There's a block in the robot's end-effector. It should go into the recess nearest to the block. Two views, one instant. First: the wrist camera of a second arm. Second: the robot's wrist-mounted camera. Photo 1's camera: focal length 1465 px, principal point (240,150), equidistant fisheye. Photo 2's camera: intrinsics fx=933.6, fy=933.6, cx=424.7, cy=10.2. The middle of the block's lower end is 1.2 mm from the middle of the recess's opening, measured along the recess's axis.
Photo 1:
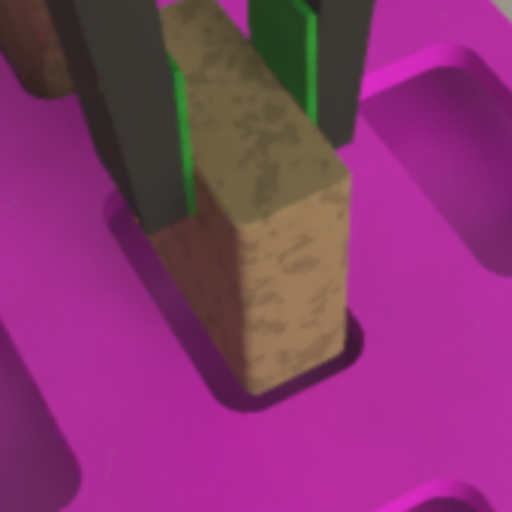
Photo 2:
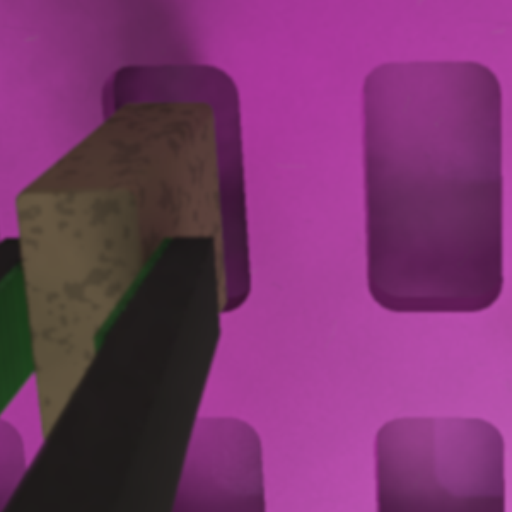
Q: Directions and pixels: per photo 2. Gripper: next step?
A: It's lined up and straight, so guide it straight in.

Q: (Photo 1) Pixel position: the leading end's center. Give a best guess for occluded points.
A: (234,277)

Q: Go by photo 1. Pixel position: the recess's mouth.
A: (228,272)

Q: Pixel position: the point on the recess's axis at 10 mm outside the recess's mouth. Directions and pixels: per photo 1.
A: (225,229)

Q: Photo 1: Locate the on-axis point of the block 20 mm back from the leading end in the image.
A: (228,188)

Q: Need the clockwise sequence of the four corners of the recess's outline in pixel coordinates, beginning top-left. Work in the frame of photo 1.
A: (89,198), (225,137), (380,352), (232,427)

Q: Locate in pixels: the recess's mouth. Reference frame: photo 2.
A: (177,192)

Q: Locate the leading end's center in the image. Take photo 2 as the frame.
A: (175,206)

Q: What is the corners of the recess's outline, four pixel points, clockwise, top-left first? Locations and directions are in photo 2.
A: (98,66), (237,64), (252,312), (121,313)

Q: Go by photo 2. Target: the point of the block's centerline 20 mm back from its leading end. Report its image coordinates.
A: (133,262)

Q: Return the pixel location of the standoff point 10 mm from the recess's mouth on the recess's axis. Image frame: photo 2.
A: (158,217)

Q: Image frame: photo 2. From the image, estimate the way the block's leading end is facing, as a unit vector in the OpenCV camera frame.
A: [0.04, -0.19, 0.98]

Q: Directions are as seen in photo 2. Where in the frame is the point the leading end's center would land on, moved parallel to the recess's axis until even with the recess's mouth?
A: (177,203)

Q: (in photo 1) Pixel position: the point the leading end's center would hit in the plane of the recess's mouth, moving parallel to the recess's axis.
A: (234,282)

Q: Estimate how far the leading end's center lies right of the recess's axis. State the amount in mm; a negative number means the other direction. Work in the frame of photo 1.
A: +0.7

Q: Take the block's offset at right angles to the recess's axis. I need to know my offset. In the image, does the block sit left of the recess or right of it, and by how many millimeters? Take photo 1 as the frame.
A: Right of it, 0.7 mm

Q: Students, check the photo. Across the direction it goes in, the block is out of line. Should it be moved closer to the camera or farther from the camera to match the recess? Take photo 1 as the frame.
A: Farther

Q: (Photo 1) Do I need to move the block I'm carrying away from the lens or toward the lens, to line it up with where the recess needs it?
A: I need to move it away from the lens.
